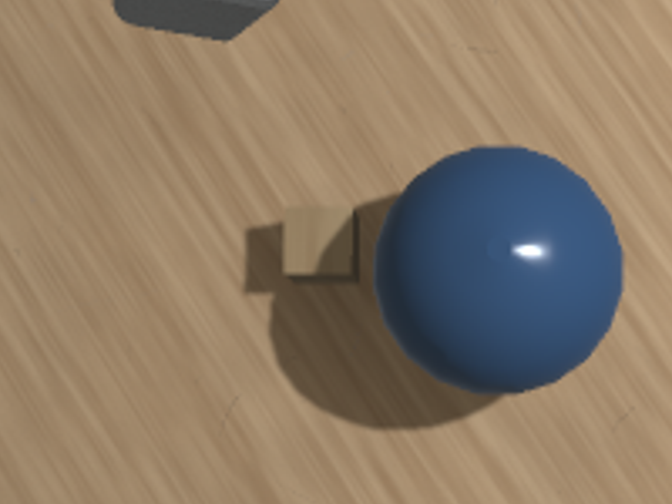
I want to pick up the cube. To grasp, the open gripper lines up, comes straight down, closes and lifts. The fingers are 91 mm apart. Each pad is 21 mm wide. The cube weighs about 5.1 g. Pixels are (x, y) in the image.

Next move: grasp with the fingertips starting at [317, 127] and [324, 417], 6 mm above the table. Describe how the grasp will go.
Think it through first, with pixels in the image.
Way in: clear.
The fingers overlap it by 15 mm from their tips.
Width at the pads: 19 mm
Once gripped, the pads press on it head-on.
Weight: about 5.1 g
Center of mass: [322, 245], 3 mm horizontally from the middle of where it's gripped
The pads can hold that.
Answer: It's held firmly, and lifts cleanly.
